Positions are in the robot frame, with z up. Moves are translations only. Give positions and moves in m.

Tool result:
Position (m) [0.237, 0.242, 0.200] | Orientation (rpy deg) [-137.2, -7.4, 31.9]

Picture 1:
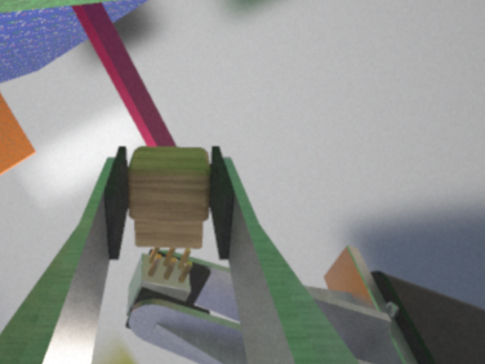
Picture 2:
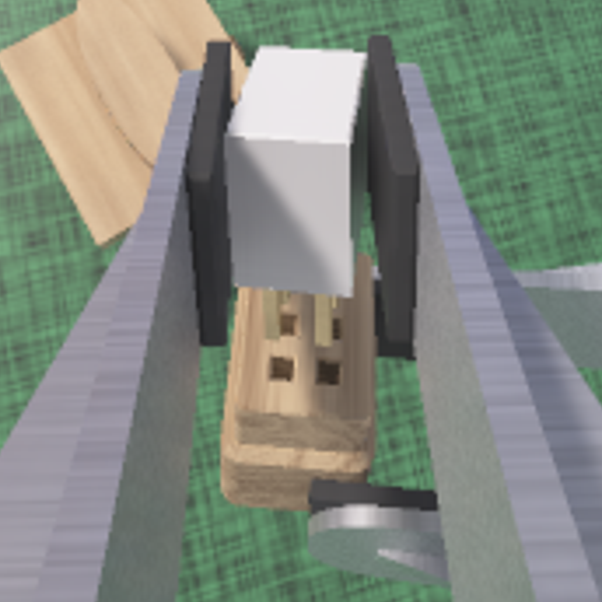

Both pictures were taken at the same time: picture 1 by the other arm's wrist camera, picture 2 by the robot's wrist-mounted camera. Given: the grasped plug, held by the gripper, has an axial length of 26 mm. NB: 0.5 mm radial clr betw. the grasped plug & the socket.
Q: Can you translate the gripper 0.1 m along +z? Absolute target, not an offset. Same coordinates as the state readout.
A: [0.237, 0.242, 0.300]
